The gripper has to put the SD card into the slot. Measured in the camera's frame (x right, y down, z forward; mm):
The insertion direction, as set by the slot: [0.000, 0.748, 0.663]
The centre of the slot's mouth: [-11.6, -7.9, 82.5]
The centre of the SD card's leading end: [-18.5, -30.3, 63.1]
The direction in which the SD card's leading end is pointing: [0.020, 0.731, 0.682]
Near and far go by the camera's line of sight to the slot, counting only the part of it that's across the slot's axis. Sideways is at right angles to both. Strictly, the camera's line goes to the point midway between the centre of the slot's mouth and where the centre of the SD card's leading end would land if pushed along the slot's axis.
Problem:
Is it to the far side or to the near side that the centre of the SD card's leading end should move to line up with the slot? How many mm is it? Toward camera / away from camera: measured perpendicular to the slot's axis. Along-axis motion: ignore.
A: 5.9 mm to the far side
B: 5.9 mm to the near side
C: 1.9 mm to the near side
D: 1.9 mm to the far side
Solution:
C
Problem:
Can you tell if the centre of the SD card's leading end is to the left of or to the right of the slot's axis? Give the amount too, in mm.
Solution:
6.7 mm left
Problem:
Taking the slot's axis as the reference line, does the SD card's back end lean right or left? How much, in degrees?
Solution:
1.4 deg left
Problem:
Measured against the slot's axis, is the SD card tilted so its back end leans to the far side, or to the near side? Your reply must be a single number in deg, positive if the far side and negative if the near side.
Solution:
-1.2
